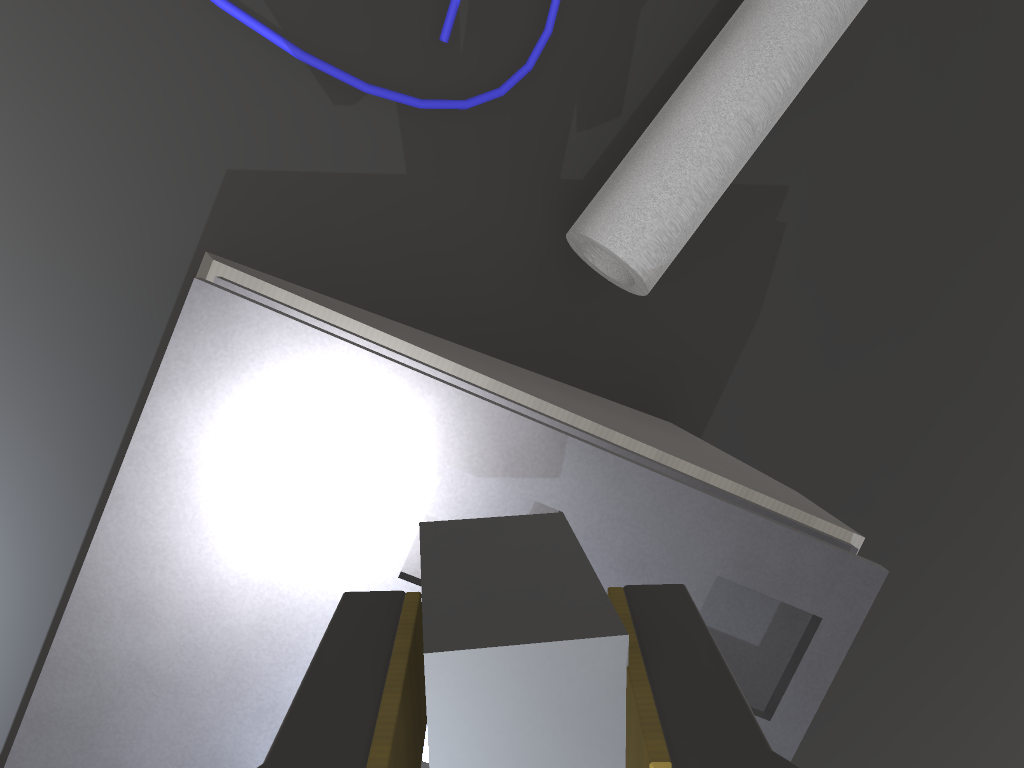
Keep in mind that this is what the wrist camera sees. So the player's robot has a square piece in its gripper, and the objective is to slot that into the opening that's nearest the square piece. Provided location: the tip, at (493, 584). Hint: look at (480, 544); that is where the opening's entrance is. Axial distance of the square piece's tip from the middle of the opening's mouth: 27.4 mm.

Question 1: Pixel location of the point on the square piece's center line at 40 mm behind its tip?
(527, 726)
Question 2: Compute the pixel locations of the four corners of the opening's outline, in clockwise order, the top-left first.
(447, 465), (563, 512), (512, 621), (397, 577)
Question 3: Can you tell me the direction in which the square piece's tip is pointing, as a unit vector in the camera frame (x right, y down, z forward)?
[-0.13, -0.19, 0.97]
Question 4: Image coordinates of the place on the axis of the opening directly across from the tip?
(485, 600)
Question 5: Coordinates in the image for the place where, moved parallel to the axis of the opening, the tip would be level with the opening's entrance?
(487, 531)
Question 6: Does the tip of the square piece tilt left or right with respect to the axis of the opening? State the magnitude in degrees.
Left, 3°
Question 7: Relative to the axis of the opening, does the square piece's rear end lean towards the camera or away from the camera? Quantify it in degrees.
Away, 3°
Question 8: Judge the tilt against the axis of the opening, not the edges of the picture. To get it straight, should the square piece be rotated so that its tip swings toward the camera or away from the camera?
Away from the camera
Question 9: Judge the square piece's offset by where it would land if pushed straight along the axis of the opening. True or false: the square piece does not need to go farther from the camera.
False
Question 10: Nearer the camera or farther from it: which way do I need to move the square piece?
Farther from it.
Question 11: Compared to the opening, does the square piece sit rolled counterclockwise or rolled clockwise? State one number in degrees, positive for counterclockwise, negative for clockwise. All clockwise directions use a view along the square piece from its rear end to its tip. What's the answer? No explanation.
25
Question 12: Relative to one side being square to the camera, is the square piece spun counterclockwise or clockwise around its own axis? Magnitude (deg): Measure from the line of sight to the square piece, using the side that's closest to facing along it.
Clockwise, 11°
